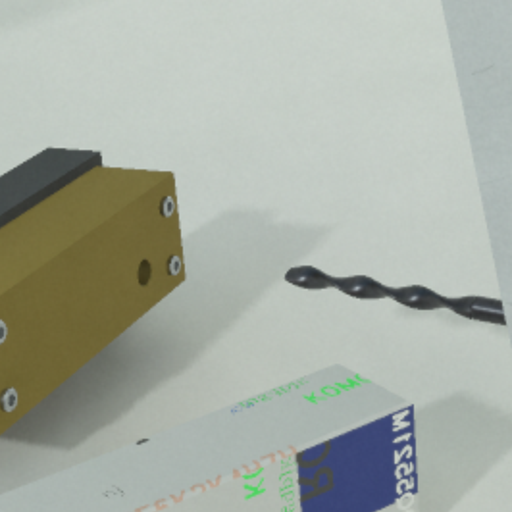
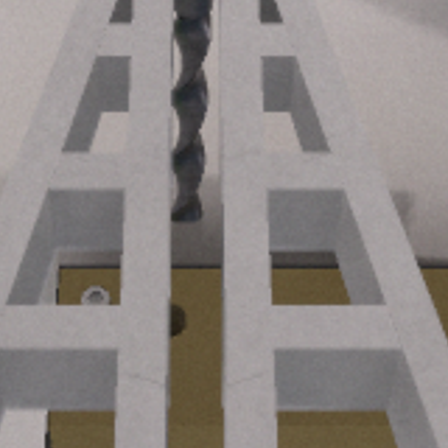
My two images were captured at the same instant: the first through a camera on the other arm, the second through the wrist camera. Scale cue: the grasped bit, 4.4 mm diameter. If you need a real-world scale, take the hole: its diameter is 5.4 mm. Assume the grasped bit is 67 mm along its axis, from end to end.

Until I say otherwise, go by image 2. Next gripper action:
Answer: Tilt the grasped bit's back end 3.6° closer to the camera, pivoting on its leading end. Move the grasped bit 2.5 mm left and 4.3 mm farther from the camera. Then guide it straight in.
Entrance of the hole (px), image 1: (145, 272)
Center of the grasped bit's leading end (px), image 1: (289, 273)
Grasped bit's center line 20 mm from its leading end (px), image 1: (387, 291)
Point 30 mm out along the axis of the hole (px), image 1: (281, 287)
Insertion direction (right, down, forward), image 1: [-0.90, -0.09, 0.42]
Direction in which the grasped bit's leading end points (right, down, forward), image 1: [-0.89, -0.16, 0.42]
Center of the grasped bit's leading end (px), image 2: (184, 216)
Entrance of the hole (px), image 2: (167, 319)
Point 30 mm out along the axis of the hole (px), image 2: (164, 202)
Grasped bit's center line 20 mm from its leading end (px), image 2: (188, 110)
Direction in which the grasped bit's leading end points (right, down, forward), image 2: [-0.03, 0.74, 0.68]
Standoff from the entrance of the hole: 33.3 mm
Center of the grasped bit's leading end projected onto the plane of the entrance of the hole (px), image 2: (186, 346)
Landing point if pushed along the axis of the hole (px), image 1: (136, 257)

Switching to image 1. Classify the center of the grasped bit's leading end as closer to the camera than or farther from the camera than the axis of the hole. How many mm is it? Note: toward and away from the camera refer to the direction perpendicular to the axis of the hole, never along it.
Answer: 4.2 mm closer
